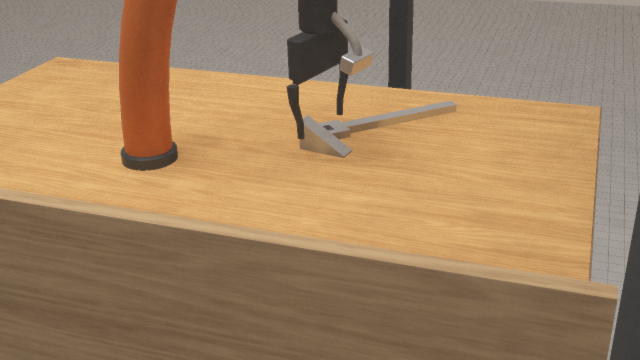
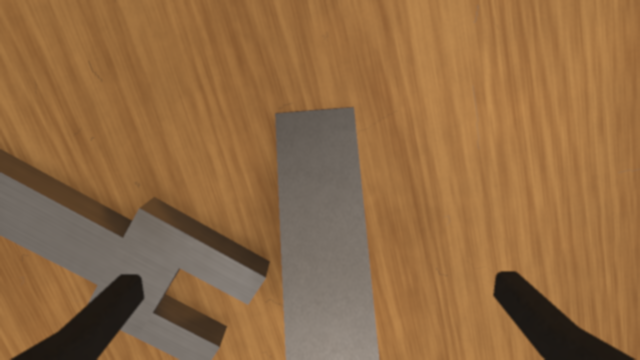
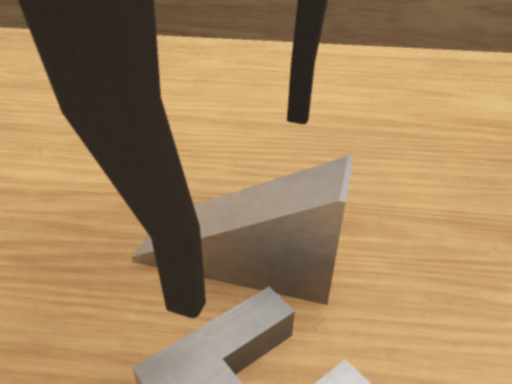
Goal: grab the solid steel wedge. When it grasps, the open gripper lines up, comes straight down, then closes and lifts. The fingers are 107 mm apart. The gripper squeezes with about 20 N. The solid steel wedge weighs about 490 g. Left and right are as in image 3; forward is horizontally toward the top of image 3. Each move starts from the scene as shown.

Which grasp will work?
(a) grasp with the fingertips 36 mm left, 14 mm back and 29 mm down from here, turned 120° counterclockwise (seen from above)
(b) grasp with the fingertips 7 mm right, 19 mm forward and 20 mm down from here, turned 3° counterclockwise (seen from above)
(b)
